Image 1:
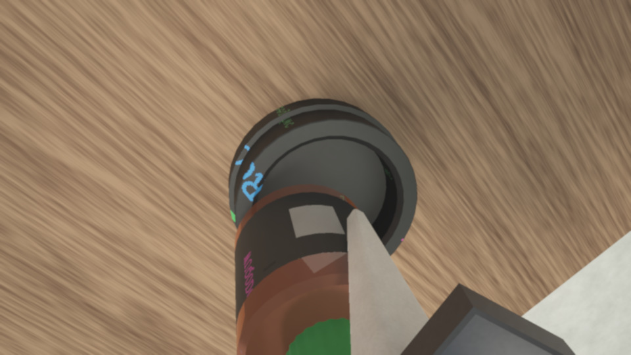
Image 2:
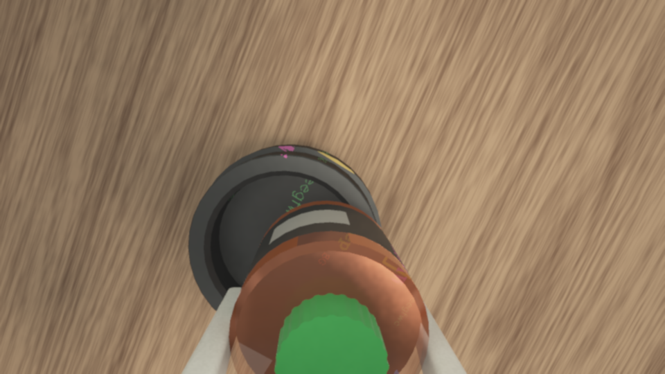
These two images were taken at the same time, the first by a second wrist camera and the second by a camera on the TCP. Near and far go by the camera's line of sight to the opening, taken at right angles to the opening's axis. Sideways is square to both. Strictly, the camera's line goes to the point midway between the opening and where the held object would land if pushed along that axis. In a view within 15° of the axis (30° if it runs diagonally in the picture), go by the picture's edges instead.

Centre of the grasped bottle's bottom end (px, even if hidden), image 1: (301, 240)
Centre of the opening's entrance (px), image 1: (330, 210)
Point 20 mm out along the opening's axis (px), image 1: (343, 236)
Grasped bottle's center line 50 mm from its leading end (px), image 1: (327, 336)
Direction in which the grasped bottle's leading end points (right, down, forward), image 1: [-0.18, -0.42, 0.89]
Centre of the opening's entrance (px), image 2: (284, 250)
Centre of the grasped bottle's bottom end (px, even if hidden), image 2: (325, 266)
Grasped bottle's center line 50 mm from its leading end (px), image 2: (329, 329)
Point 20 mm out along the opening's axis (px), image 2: (277, 268)
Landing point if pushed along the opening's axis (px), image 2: (325, 265)
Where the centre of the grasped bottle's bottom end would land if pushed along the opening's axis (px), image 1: (300, 239)
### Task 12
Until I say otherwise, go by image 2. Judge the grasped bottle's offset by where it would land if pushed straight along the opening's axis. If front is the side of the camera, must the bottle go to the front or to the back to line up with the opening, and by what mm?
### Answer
To the front, 2 mm.
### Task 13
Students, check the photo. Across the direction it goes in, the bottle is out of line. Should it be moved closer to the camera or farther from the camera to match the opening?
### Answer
Closer
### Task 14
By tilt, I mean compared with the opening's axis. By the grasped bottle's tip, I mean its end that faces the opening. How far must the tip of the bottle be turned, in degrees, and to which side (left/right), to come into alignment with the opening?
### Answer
3 degrees, right
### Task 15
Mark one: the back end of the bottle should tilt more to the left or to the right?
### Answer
left
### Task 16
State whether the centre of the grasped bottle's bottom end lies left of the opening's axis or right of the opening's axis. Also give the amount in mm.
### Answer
Right, 16 mm
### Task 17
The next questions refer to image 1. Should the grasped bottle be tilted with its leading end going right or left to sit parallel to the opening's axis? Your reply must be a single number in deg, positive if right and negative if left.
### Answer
-2
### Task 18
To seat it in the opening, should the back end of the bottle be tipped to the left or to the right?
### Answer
right
